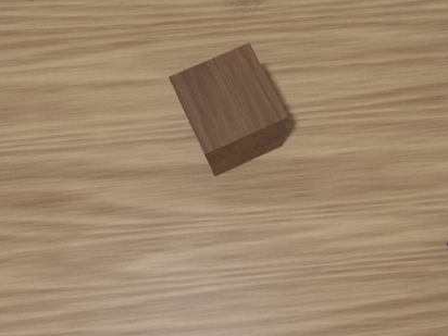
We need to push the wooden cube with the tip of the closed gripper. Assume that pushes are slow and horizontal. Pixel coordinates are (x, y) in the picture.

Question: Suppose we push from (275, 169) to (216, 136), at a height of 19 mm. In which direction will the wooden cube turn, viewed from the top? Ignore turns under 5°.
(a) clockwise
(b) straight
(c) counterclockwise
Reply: a
